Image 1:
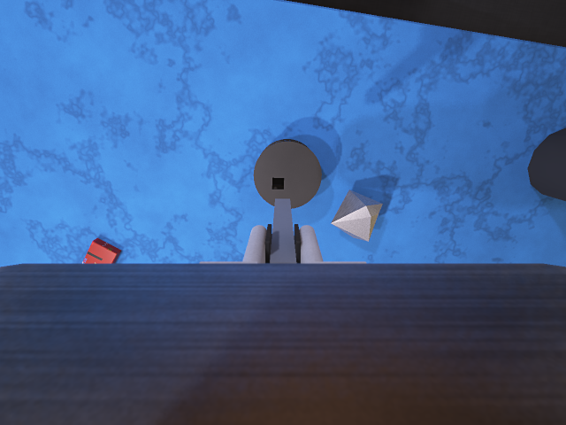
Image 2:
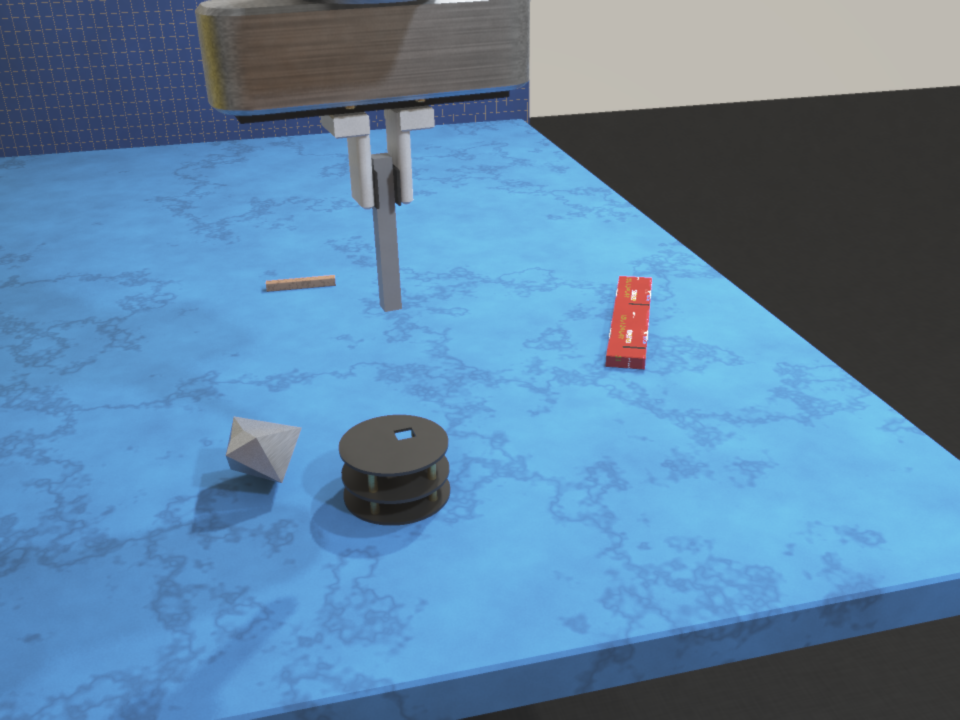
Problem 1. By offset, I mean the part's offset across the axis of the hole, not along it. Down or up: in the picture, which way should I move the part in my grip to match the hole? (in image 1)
down

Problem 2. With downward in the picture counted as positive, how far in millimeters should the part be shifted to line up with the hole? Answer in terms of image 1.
+4 mm

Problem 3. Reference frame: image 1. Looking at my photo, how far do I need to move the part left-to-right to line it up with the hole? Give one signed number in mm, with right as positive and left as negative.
-4 mm

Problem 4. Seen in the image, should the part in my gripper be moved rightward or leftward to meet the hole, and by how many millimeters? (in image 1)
Leftward, 4 mm
